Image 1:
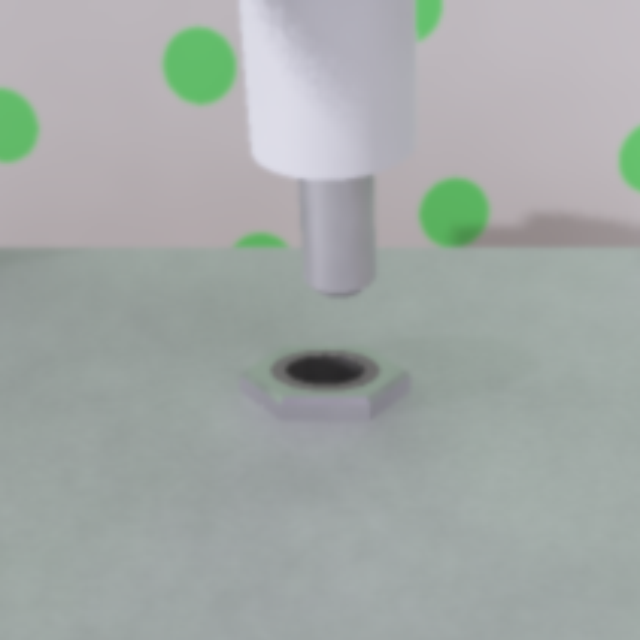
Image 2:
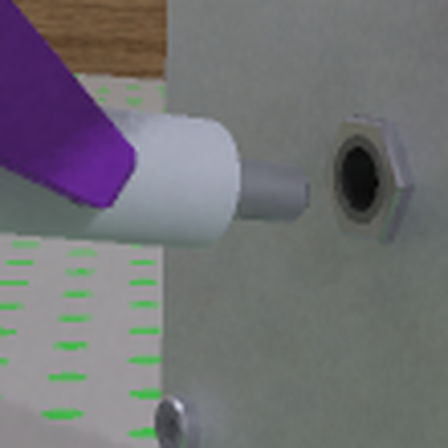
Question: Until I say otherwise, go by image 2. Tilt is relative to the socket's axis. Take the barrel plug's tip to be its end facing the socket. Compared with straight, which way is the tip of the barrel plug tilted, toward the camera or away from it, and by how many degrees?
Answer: Away from the camera, 4°
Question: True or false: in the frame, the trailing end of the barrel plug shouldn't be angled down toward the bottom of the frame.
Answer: False
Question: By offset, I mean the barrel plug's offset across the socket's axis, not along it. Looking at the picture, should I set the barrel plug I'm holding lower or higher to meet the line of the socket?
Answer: higher
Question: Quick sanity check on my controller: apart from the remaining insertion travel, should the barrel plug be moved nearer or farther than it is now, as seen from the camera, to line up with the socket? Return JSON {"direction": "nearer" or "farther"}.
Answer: {"direction": "nearer"}
